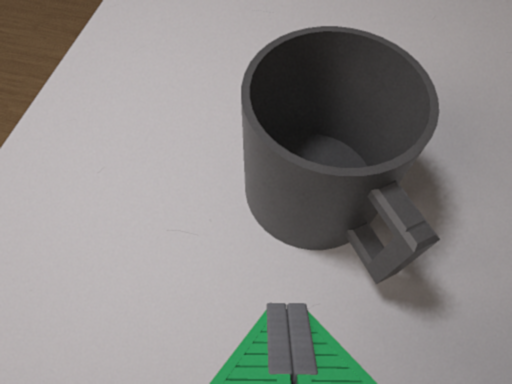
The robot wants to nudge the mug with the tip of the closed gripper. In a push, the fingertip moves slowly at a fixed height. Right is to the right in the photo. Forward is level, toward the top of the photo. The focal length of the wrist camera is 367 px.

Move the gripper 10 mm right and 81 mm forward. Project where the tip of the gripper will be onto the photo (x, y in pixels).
(302, 123)

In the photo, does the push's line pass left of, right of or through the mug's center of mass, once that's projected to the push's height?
Left of it

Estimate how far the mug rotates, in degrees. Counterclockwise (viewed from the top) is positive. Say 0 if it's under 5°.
-19

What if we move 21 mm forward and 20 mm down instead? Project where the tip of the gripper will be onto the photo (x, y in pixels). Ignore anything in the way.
(279, 275)
